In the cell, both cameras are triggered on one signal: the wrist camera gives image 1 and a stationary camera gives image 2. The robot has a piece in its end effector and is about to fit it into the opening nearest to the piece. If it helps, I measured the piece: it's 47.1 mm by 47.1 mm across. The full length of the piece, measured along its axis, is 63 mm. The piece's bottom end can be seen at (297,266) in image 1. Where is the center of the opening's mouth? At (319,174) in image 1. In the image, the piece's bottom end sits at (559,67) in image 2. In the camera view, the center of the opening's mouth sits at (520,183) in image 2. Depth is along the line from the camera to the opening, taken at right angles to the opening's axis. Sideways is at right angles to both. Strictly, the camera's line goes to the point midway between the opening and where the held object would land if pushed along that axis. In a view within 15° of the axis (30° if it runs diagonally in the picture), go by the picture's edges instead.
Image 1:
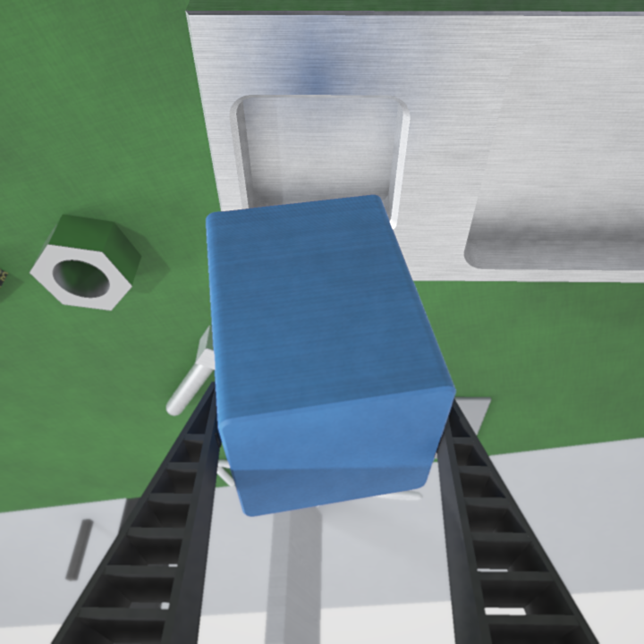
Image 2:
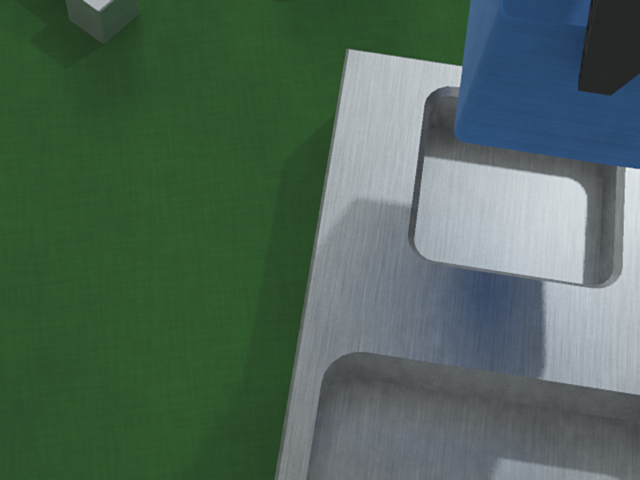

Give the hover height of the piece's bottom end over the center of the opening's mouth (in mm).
45.8

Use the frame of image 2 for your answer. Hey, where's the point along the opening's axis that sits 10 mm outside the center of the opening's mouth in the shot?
(527,164)

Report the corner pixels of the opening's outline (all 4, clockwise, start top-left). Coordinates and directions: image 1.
(233,100), (405,101), (390,233), (250,232)

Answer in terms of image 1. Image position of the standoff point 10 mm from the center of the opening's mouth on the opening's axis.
(319,191)

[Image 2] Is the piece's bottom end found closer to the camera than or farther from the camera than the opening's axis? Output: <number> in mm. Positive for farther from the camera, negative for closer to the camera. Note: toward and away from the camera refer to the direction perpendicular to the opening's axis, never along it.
5.5

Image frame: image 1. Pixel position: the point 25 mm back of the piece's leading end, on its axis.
(311,331)

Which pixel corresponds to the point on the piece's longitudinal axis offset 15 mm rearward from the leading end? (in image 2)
(574,39)

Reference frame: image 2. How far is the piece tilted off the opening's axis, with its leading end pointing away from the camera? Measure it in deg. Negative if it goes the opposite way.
10

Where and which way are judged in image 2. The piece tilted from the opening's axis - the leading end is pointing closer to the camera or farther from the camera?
Farther

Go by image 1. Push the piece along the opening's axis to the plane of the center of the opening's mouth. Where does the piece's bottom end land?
(303,173)

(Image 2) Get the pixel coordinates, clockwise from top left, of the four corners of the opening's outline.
(433,89), (620,117), (614,285), (413,253)

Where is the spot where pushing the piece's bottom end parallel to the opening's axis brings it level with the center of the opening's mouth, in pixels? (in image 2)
(522,165)
